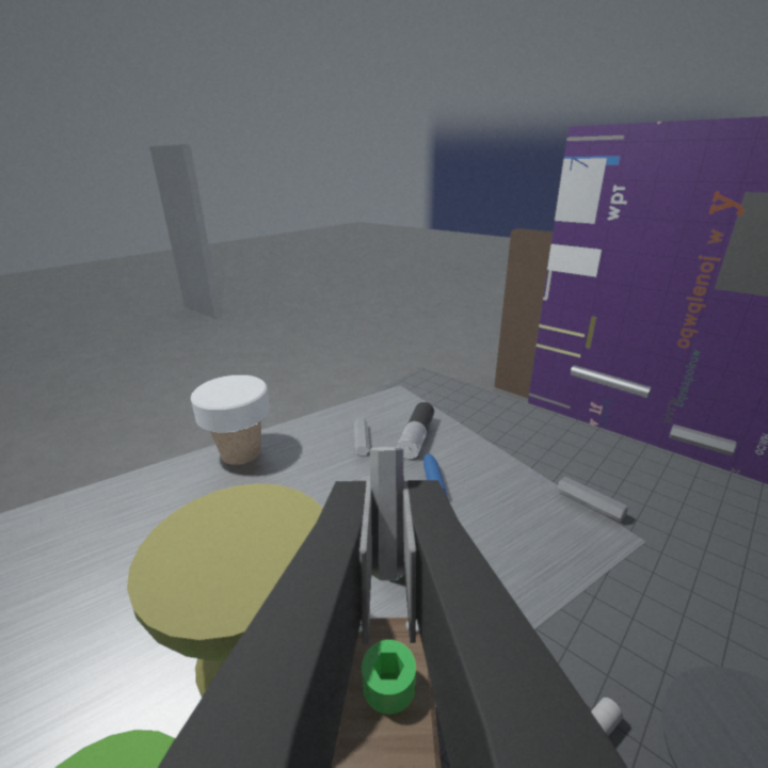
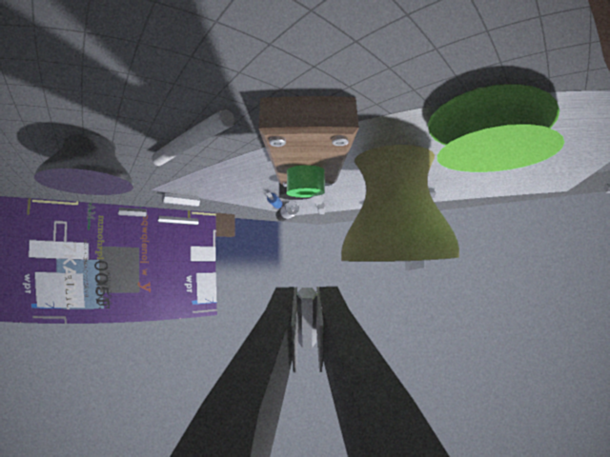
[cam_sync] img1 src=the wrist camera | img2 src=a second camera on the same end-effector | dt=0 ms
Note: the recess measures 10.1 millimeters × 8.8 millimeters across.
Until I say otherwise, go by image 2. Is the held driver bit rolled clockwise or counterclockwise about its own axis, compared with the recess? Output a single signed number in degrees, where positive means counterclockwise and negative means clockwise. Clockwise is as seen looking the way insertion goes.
0
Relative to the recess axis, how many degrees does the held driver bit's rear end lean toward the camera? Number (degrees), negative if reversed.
-32
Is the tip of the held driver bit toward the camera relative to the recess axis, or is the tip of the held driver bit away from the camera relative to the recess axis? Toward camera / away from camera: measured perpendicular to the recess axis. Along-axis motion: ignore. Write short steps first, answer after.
Image 2: tip at [307, 292], recess at [306, 193]
Image 1: tip at [387, 576], recess at [388, 665]
Let g be the gap along the axis, d the offset away from image 2's camera, and s the offset to the right in image 2
s ≈ -0.1 mm
In image 2 it looks 42.5 mm out along the axis: 0.98 g + 0.22 d = 42.5
In image 1 it looks 20.5 mm out along the axis: 0.52 g + 0.86 d = 20.5
Solving: g = 44.0 mm, d = -2.8 mm
So: toward
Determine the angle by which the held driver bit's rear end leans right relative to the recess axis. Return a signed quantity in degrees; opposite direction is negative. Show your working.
Tip at [307, 292]
30 mm back along its center line: [307, 337]
If it were straight, that would be at [307, 357]
The difference has a component of 0.4 px left
At about 2.11 px/mm, that's 0.4 / 2.11 = 0.2 mm
Its rear end leans asin(0.2 / 30) = 0° that way
So: 0
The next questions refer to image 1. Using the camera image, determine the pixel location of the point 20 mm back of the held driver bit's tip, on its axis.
[387, 500]
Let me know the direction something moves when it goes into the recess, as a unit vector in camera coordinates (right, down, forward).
[0.01, 0.89, 0.45]
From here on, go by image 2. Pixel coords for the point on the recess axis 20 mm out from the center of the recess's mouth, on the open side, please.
[306, 237]
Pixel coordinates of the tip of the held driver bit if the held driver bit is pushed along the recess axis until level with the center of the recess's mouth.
[305, 191]
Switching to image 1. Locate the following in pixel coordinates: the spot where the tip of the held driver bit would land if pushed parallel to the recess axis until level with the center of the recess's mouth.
[389, 674]
